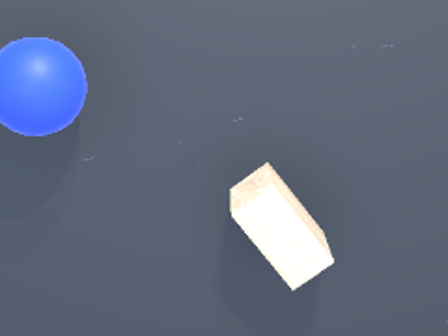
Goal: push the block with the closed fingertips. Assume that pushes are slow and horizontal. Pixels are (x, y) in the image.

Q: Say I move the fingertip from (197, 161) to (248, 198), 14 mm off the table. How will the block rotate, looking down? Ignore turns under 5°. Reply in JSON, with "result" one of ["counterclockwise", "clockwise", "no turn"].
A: {"result": "no turn"}
